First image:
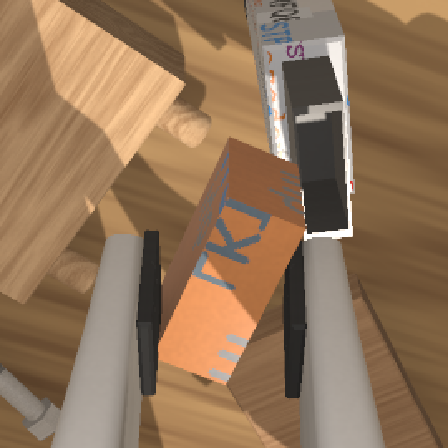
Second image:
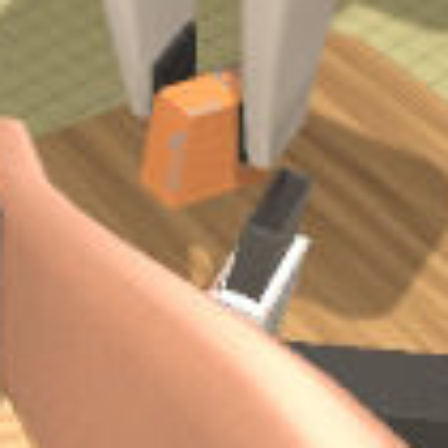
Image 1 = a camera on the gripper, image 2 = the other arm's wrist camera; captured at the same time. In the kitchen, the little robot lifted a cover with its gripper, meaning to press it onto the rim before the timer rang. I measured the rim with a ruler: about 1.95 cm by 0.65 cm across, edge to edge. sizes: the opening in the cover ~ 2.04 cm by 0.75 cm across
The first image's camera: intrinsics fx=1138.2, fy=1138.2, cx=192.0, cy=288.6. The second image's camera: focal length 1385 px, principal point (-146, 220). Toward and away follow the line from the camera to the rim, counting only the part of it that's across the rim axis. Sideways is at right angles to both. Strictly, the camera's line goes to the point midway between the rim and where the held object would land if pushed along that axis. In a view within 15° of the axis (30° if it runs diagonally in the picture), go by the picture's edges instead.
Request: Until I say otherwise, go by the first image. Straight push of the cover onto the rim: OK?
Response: No. Swing the cover's tail end 5° farther from the camera, pivoting on its leading end. Roll it 30° counterclockwise, as seen from its tail end. Move the cover 13.3 mm right and 3.7 mm closer to the camera. Then push it straight on.
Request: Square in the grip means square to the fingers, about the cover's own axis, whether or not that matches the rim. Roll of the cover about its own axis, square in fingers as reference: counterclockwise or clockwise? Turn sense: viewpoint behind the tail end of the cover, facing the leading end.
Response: Clockwise
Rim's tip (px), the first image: (323, 174)
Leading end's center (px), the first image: (228, 224)
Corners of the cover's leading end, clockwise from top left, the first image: (229, 135), (297, 164), (226, 306), (162, 281)
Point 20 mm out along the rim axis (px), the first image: (343, 251)
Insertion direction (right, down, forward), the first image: [-0.01, -0.53, 0.85]
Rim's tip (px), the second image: (279, 201)
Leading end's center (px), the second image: (205, 180)
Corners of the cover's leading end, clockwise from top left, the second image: (139, 182), (236, 150), (270, 178), (171, 211)
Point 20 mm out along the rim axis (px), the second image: (305, 116)
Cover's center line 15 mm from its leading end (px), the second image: (220, 111)
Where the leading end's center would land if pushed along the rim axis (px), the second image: (202, 189)
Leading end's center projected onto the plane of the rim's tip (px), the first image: (227, 216)
